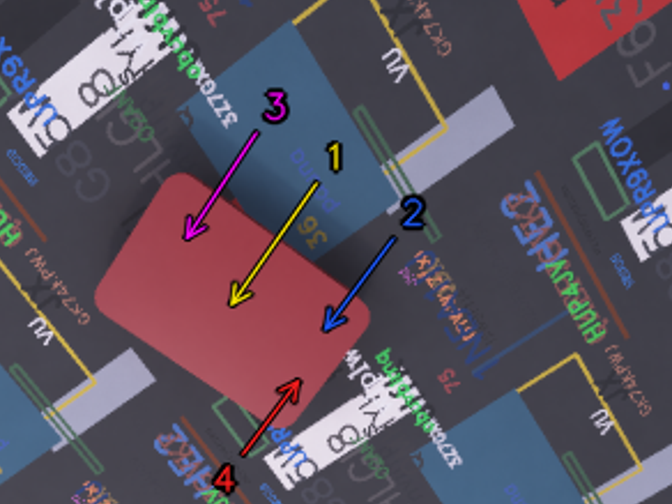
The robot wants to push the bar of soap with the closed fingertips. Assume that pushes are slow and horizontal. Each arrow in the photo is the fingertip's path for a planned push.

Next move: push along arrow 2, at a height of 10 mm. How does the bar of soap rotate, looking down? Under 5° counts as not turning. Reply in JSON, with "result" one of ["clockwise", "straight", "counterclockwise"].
{"result": "clockwise"}
